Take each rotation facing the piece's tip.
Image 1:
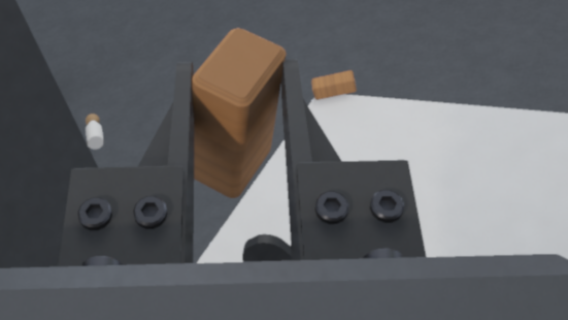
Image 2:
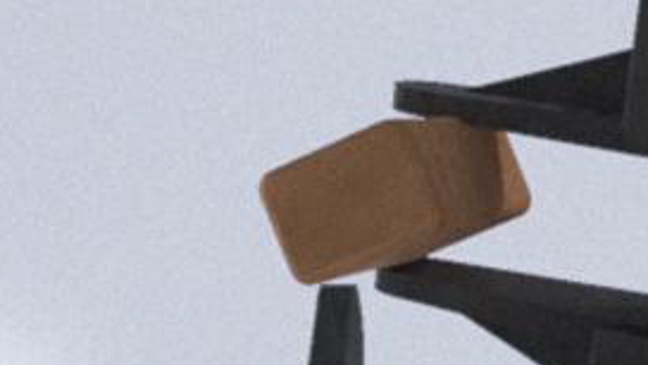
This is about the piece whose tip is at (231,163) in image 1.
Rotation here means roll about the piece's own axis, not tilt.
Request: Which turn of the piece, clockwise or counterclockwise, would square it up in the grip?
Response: clockwise
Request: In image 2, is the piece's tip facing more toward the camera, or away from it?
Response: toward
